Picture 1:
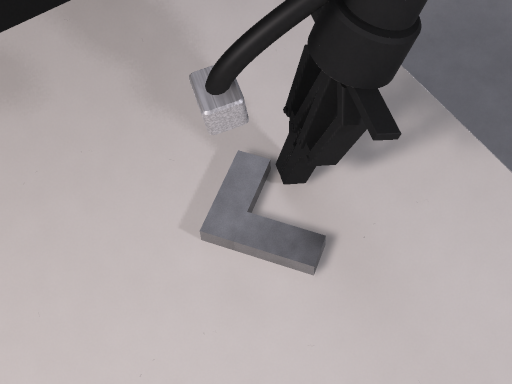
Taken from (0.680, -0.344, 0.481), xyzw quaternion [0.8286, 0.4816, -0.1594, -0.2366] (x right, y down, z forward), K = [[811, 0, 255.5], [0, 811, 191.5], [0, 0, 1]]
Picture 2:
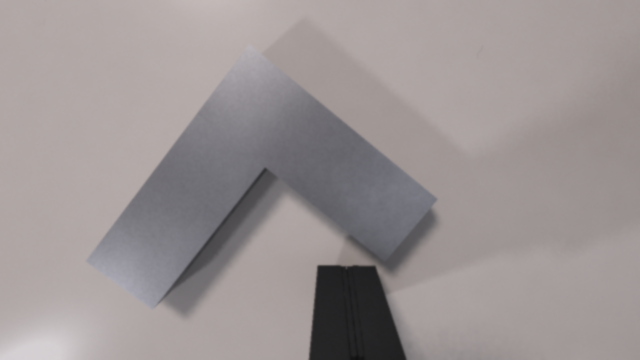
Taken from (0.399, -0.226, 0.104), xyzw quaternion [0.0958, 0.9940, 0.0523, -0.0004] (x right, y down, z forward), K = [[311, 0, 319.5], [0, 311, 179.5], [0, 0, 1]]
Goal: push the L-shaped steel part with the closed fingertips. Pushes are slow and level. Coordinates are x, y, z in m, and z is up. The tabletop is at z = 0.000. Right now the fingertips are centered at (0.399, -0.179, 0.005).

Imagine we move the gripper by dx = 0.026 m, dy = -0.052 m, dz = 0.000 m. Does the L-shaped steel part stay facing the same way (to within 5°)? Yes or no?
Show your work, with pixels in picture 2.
The push goes from (345, 286) to (234, 146).
In picture 2, it goes mostly up.
The center of mass is at (258, 180).
The push's line passes through the center of mass.
Pushing up, through the center of mass, slides it with almost no turn.
Answer: Yes

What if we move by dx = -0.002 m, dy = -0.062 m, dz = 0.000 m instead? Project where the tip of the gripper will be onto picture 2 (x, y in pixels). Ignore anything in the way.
(313, 97)

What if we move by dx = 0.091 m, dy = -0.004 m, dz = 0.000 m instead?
(76, 326)
